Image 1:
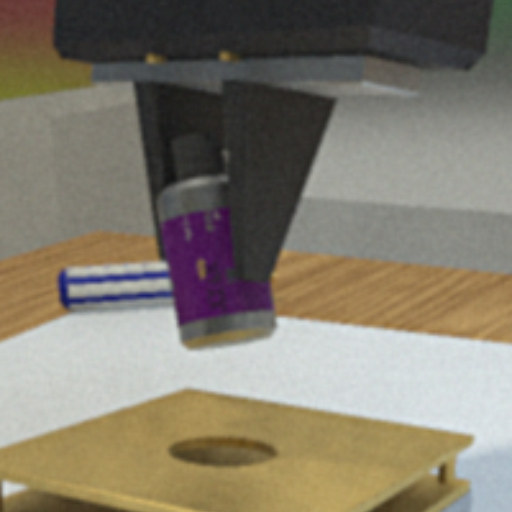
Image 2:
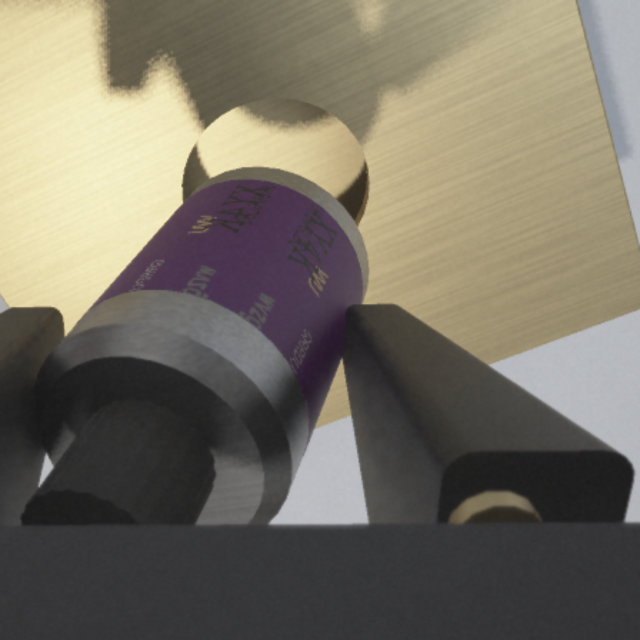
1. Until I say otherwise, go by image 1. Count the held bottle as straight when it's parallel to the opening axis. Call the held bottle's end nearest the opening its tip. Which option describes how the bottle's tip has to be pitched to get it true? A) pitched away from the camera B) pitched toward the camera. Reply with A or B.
A

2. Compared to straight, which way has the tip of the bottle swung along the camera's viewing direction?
Toward the camera

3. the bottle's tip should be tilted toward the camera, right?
no

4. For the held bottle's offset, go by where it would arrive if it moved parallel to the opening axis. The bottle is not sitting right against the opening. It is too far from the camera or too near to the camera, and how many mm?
Too far from the camera, by 3.1 mm.

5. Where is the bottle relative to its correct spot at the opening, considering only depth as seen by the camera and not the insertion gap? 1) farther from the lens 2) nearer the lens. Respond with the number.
1

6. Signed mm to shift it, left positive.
1.3 mm

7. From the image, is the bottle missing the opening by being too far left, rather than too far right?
No

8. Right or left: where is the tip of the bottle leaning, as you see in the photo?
right
